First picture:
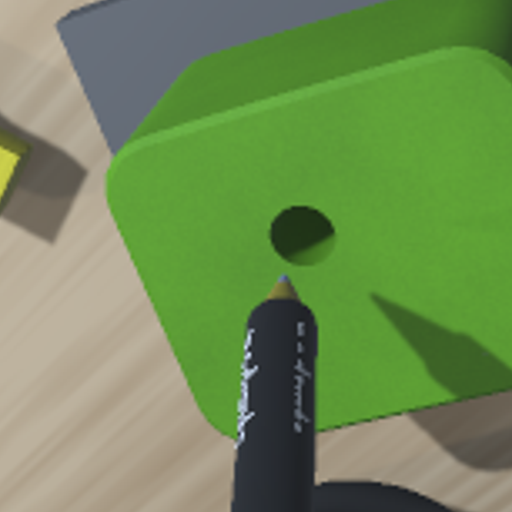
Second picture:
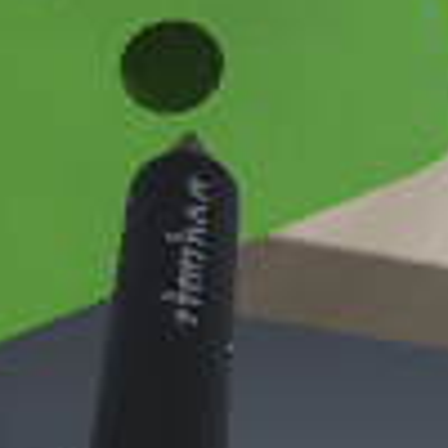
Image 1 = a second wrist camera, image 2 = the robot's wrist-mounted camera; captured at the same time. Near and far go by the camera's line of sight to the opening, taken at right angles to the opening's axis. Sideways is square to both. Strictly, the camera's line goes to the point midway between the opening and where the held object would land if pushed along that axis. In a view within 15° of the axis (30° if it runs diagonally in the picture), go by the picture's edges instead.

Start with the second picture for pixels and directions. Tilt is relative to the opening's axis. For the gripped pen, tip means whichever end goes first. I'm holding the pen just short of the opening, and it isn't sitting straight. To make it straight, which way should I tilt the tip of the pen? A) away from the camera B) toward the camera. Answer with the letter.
B
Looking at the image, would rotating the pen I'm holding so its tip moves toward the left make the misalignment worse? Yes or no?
No
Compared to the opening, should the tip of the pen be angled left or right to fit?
Left.
